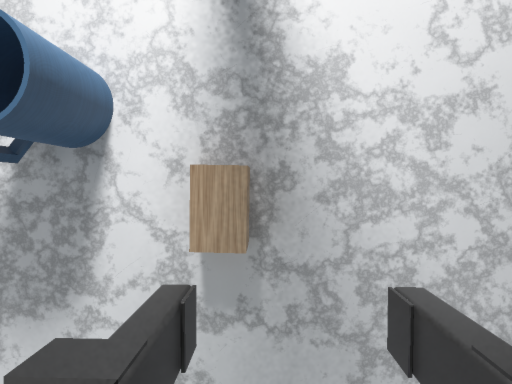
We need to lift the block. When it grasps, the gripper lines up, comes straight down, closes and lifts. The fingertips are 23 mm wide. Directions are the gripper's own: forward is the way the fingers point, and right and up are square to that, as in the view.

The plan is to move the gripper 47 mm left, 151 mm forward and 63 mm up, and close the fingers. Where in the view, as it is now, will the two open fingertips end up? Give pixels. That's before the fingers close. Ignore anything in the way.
[184, 169] and [263, 168]

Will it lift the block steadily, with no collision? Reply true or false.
true
